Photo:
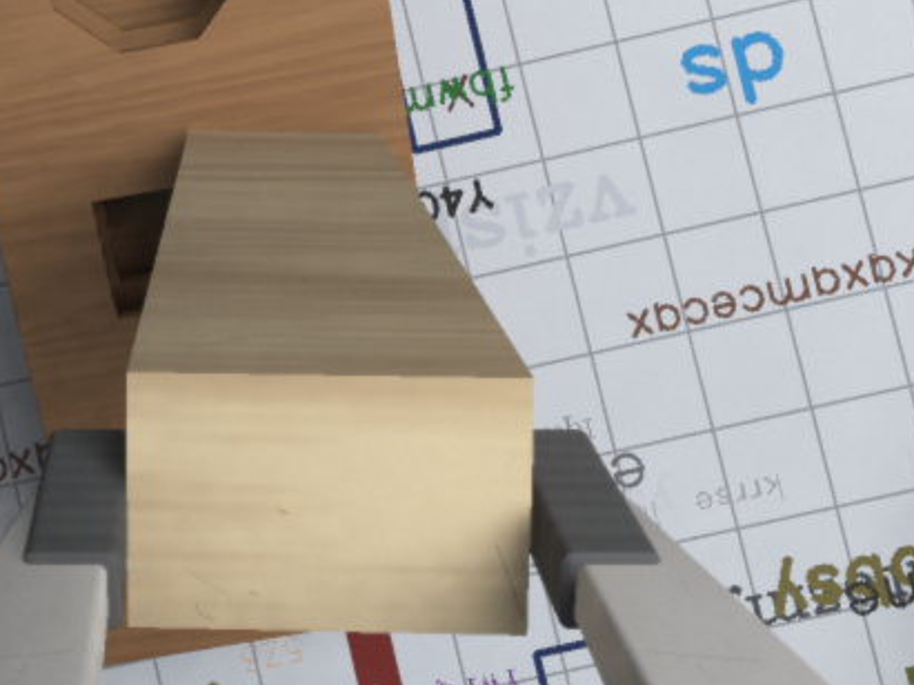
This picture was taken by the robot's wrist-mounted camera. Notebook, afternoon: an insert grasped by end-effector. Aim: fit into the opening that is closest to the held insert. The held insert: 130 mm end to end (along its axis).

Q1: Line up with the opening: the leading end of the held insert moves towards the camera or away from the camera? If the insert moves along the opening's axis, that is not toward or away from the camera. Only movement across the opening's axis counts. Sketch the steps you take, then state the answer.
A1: Tip at (283, 192), opening at (198, 244)
Gap along the axis ≈ 4.0 mm
Pushed straight in, it lands at (281, 184)
Its miss has a component of 49.7 px towards the camera
Scale that way ≈ 4.87 px/mm
Offset = 49.7 / 4.87 = 10.2 mm
=> Away

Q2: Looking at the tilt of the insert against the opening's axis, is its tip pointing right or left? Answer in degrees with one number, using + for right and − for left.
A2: 2

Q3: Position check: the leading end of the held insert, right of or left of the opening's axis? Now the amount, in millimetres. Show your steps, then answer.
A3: Tip at (283, 192), opening at (198, 244)
Gap along the axis ≈ 4.0 mm
Pushed straight in, it lands at (281, 184)
Its miss has a component of 89.7 px right
Scale that way ≈ 5.23 px/mm
Offset = 89.7 / 5.23 = 17.2 mm
=> Right, 17.2 mm

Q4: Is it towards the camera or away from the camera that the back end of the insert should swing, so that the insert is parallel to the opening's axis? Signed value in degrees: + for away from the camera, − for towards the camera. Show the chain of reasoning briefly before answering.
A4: If it were straight, the insert would be seen about 22° from end-on
It's seen about 12° from end-on
Its back end leans 22 - 12 = 10° towards the camera, so its tip points away from the camera
=> 10

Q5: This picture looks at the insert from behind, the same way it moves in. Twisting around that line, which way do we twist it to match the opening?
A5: Counterclockwise.

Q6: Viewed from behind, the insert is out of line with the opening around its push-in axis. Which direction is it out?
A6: Clockwise
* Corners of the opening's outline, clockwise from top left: (90, 201), (282, 167), (303, 286), (116, 319)
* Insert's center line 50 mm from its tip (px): (293, 263)
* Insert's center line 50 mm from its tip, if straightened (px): (309, 317)
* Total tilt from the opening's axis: 10°
